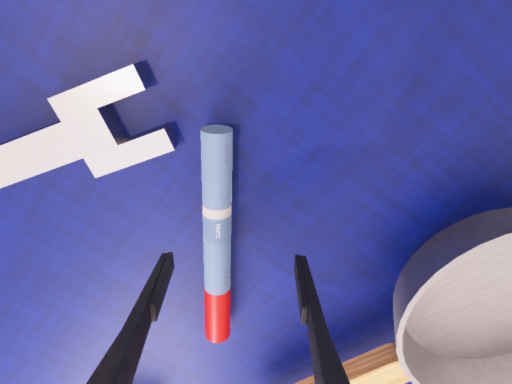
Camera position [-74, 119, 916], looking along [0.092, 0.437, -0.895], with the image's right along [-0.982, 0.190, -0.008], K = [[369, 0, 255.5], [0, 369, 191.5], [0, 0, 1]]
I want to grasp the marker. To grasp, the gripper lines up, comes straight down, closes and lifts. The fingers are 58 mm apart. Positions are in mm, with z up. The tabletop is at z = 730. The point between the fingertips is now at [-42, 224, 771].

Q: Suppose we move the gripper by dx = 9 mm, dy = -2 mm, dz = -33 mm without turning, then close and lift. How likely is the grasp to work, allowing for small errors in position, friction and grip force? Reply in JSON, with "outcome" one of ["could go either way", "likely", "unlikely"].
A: {"outcome": "could go either way"}

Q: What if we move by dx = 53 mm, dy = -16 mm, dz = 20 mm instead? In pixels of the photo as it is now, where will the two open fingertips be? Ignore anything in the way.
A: [34, 276] and [169, 279]

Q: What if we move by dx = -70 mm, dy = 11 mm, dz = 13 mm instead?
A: [325, 273] and [455, 276]

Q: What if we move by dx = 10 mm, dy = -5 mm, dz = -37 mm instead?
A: [168, 215] and [270, 217]

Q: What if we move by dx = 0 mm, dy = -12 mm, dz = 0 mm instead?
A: [166, 238] and [290, 241]

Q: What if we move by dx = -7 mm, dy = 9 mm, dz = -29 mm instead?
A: [200, 238] and [304, 240]

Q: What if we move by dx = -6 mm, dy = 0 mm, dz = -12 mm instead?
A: [189, 243] and [303, 245]
